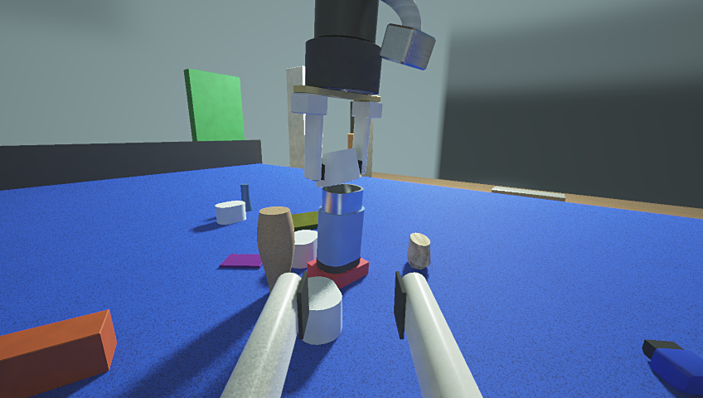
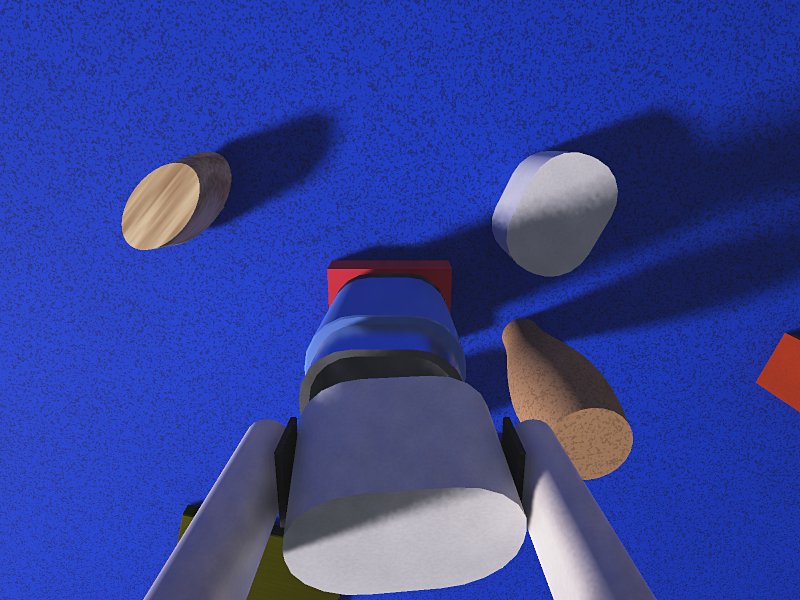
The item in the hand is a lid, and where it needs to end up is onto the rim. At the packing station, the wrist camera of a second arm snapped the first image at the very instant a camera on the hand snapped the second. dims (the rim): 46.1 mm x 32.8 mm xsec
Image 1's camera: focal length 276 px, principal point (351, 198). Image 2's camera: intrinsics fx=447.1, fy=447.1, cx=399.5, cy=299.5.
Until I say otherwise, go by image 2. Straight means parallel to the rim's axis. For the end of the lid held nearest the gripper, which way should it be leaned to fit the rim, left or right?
left
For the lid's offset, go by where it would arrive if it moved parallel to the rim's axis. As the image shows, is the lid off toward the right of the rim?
Yes
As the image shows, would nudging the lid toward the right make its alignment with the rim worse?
Yes
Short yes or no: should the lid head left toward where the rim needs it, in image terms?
Yes
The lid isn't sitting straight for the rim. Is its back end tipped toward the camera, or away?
Away
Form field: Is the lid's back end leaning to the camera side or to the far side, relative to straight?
The back end leans 17° to the far side.
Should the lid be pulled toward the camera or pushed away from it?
pulled
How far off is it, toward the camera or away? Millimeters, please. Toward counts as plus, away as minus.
-3.3 mm
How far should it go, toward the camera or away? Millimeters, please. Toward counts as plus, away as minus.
+3.3 mm
